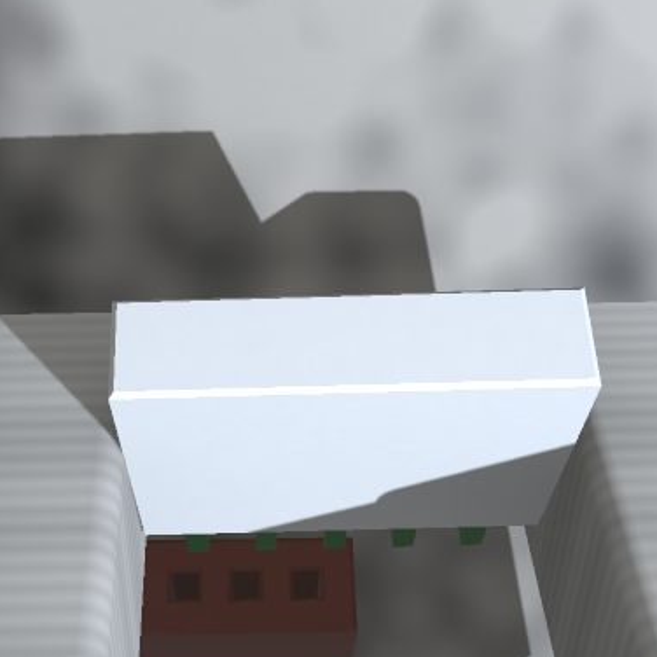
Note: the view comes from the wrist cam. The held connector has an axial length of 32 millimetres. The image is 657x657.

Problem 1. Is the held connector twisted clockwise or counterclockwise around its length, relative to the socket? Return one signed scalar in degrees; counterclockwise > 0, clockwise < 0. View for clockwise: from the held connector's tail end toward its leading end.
0
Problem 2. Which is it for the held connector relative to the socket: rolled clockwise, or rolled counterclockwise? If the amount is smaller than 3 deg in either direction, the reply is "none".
none
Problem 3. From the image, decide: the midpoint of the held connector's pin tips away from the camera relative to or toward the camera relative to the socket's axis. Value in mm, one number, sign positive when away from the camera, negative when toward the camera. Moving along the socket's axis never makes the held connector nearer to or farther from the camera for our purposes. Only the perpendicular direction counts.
0
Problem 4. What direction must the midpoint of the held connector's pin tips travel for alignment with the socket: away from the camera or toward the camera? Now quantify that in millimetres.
0 mm
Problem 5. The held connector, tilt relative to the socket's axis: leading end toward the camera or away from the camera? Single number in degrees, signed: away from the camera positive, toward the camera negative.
-1
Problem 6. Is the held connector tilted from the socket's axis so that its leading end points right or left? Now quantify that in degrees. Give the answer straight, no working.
Right, 1 deg
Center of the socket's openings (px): [184, 584]
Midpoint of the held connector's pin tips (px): [334, 538]
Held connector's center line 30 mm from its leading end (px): [349, 354]
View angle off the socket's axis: 17 deg
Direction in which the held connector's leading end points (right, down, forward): [0.03, 0.52, 0.85]
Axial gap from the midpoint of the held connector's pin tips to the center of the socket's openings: 12 mm
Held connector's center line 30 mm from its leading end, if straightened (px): [359, 360]
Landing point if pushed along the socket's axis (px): [327, 586]
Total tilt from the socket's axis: 1 deg
